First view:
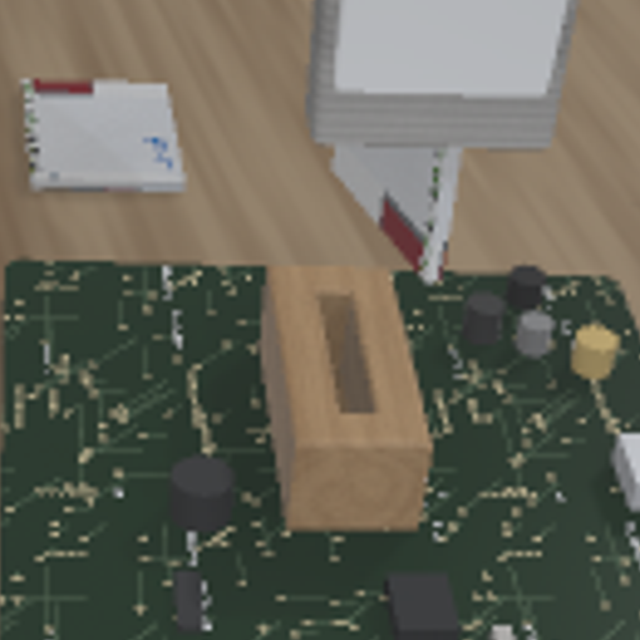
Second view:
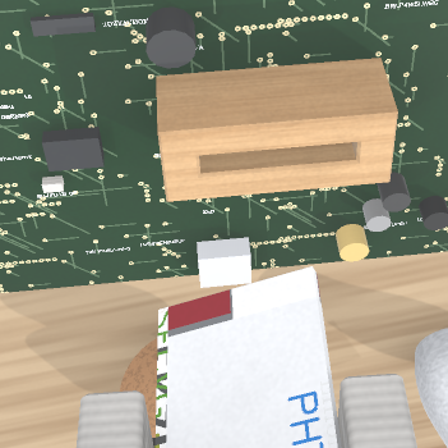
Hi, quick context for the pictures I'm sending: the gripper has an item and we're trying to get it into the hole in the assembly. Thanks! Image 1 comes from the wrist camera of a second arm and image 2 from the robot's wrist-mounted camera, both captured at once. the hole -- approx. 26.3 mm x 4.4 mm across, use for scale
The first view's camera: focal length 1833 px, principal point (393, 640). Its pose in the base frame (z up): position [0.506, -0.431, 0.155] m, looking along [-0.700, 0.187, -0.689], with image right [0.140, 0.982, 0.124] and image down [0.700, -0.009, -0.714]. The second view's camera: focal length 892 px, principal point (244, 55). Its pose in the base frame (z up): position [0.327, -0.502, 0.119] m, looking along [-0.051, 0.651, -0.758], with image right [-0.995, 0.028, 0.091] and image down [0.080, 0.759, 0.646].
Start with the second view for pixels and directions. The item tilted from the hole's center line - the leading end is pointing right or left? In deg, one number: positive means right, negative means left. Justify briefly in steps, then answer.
Leading end at (236, 291)
20 mm back along its center line: (244, 421)
If it were straight, that would be at (249, 423)
The difference has a component of 5.4 px left
At about 7.79 px/mm, that's 5.4 / 7.79 = 0.7 mm
Its rear end leans asin(0.7 / 20) = 2° that way, so its leading end points right
Answer: 2

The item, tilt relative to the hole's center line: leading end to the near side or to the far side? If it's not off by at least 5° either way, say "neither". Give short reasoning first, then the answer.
If it were straight, the item would be seen about 55° from end-on
It's seen about 54° from end-on
Its rear end leans 55 - 54 = 1° to the near side, so its leading end points to the far side
Answer: neither

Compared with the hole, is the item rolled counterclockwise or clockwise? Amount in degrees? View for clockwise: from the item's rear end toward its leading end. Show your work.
Across its leading end, its midline runs from (161, 312) to (314, 269)
Matched to the hole, that would run from (154, 296) to (318, 286)
So it's rolled about 19° counterclockwise
Answer: counterclockwise, 19°

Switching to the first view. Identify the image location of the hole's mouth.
(345, 348)

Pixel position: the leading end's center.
(385, 224)

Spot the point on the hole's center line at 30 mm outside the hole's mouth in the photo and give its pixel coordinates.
(373, 137)

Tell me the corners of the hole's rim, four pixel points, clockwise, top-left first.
(317, 290), (350, 291), (376, 411), (341, 411)

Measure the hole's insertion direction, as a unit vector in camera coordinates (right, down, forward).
[-0.12, 0.71, 0.69]

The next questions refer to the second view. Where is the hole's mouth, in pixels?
(279, 159)

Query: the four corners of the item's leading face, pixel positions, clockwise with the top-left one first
(158, 308), (312, 265), (317, 273), (164, 316)

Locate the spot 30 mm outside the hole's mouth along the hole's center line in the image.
(304, 317)

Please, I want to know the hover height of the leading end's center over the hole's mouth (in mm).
24.0 mm

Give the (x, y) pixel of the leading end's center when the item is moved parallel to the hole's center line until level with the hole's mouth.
(224, 168)

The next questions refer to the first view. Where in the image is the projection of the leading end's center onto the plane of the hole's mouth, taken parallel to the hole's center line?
(362, 391)

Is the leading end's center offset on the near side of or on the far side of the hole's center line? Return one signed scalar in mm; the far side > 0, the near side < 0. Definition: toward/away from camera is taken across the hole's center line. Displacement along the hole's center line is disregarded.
-8.7

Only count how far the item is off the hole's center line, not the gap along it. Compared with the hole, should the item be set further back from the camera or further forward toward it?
Further back
